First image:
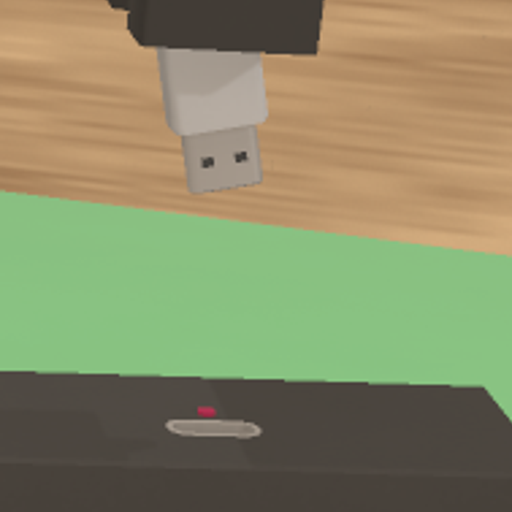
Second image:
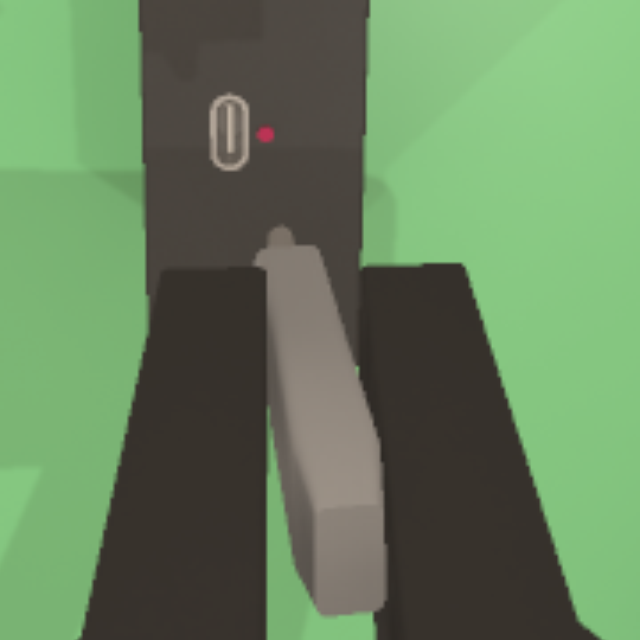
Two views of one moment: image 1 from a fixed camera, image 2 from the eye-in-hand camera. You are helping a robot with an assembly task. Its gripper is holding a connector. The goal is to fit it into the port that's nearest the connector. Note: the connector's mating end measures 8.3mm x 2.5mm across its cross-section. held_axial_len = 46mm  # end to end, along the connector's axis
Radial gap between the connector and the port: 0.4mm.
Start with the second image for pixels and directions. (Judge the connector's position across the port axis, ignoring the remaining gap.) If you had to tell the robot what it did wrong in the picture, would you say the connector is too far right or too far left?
I'd say it's too far right.
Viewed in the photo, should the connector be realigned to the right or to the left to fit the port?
Left
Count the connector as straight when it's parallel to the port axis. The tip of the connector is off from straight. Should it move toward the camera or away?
toward
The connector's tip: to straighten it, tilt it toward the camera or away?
Toward, by 11.8°.
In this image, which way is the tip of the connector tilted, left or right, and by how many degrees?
Left, 5.1 degrees
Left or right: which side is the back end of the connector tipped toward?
Right
